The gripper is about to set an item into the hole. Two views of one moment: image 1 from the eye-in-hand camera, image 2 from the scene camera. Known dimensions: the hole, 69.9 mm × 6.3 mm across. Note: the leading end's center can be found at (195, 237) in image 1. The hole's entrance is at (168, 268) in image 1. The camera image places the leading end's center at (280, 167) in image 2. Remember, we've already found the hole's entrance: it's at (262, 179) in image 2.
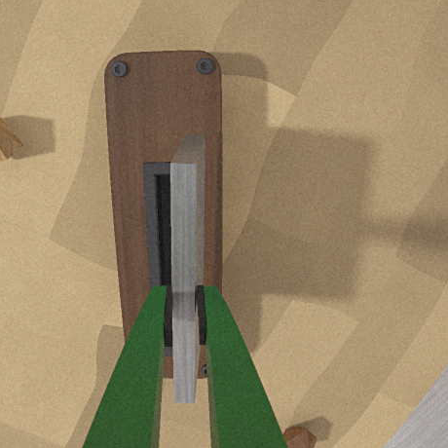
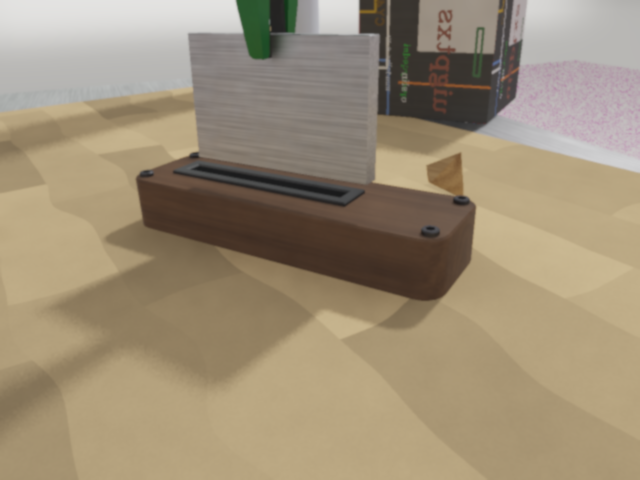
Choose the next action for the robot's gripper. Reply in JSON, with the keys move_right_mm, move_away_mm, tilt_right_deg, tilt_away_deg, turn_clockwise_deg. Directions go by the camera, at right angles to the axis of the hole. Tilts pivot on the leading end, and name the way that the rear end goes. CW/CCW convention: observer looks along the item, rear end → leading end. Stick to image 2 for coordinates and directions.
{"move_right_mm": -6.4, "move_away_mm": 17.5, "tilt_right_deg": -1, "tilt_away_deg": -3, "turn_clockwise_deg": -1}
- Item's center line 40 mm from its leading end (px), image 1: (184, 294)
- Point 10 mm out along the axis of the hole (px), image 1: (166, 280)
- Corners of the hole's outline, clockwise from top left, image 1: (155, 175), (174, 175), (180, 347), (164, 347)
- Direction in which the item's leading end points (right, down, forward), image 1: [0.09, -0.38, 0.92]
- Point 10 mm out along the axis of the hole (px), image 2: (260, 153)
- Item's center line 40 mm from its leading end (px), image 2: (275, 43)
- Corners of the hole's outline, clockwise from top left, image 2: (188, 168), (198, 164), (348, 191), (339, 196)
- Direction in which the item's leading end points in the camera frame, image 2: [0.01, 0.93, 0.38]
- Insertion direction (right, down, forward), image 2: [0.03, 0.91, 0.42]
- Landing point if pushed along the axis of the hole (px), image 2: (281, 194)
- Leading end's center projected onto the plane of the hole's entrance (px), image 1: (195, 227)
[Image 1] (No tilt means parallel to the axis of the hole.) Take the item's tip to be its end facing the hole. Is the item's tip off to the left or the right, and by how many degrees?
The right, 3°
